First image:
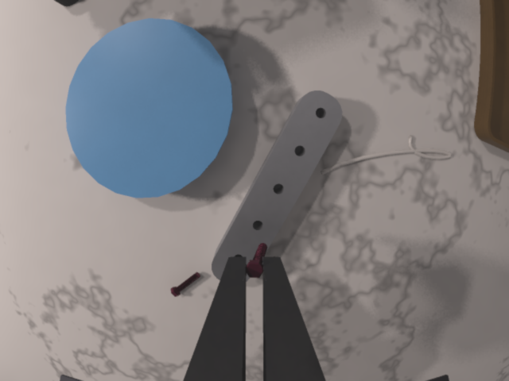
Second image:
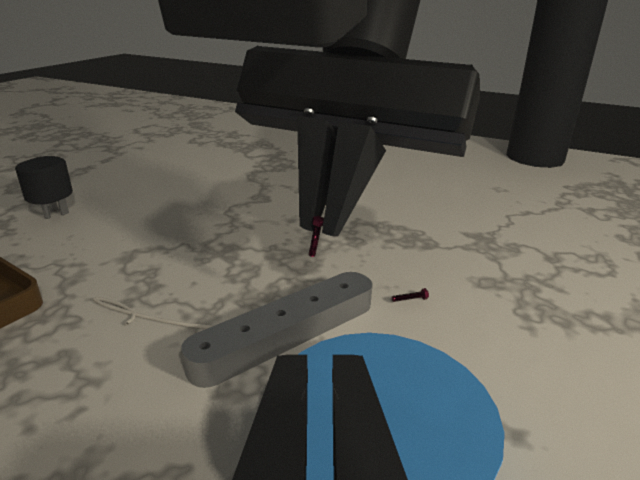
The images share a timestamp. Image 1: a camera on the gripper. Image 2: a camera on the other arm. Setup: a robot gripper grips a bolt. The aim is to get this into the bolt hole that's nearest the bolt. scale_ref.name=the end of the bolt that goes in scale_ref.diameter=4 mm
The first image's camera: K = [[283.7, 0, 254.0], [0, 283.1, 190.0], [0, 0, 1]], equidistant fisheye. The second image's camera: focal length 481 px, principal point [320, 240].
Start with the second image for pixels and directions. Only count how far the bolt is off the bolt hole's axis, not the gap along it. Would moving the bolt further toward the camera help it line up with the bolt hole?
Yes
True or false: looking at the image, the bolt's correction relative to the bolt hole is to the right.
True
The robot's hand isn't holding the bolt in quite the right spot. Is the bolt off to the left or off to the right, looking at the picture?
It's off to the left.
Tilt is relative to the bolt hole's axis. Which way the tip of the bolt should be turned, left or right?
It should be turned to the right.
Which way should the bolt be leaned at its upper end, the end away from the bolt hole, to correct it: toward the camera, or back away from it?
Back away from it
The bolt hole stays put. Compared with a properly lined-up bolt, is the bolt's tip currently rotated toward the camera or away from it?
The tip is rotated 5° away from the camera.
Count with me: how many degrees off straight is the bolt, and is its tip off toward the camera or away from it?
5 degrees, away from the camera.
